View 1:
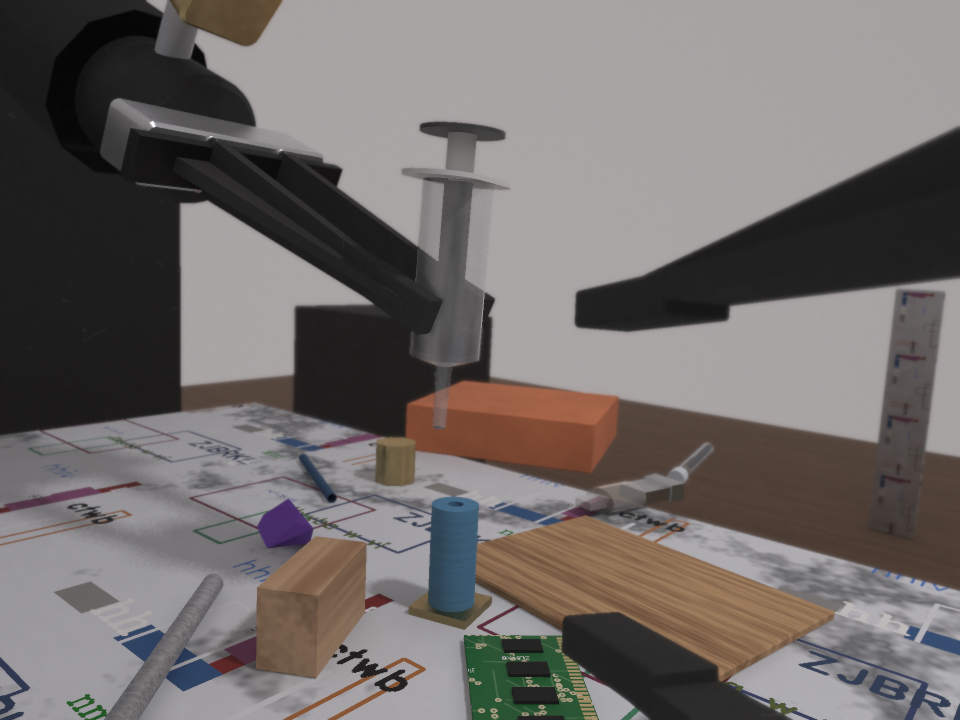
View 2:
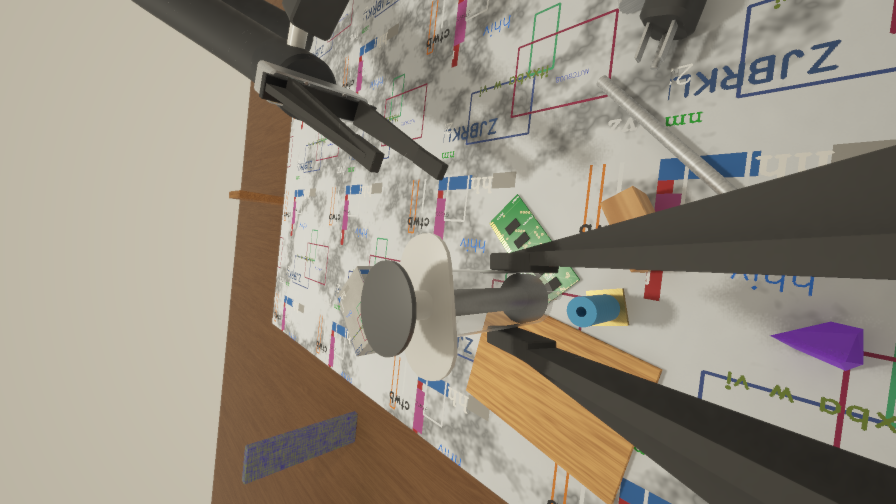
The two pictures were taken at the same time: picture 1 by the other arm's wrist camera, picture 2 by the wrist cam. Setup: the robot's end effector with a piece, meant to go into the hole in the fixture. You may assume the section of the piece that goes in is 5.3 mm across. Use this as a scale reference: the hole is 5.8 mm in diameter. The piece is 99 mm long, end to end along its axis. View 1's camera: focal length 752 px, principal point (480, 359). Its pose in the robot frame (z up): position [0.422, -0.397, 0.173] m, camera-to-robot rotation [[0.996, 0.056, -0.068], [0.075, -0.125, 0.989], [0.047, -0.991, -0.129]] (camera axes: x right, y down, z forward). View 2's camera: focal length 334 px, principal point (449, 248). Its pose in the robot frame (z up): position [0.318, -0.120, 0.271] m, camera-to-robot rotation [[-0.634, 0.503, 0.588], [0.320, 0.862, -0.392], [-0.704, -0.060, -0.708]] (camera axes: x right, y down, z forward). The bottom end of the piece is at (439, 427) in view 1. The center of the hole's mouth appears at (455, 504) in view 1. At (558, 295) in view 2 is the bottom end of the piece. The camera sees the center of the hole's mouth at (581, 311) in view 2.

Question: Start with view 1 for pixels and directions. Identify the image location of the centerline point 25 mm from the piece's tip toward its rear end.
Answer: (444, 355)
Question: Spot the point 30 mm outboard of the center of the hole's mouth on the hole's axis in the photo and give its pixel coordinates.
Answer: (459, 421)
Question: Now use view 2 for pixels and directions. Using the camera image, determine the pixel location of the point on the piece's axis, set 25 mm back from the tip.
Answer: (528, 297)
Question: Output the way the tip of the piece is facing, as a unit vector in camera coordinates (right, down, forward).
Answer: [0.74, 0.06, 0.68]
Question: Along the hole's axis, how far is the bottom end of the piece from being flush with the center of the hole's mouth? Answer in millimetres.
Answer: 29.4 mm
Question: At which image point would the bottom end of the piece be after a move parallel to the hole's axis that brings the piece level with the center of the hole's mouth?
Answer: (583, 293)
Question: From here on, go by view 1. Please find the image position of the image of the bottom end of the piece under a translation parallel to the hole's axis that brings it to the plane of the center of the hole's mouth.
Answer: (435, 510)
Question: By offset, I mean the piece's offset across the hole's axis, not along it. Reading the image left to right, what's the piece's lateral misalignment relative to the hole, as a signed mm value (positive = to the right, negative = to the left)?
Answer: -6.9 mm
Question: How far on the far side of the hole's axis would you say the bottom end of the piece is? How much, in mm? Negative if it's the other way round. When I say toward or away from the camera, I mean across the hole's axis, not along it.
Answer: -7.9
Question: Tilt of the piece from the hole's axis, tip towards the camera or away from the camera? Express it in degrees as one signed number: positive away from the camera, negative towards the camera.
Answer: 1.4
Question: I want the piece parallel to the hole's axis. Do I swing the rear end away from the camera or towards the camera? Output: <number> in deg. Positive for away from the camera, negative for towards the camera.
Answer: 1.4
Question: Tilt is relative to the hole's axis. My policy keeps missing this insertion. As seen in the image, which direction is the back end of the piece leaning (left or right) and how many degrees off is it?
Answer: Right, 2.2 degrees
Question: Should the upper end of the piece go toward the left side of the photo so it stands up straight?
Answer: Yes
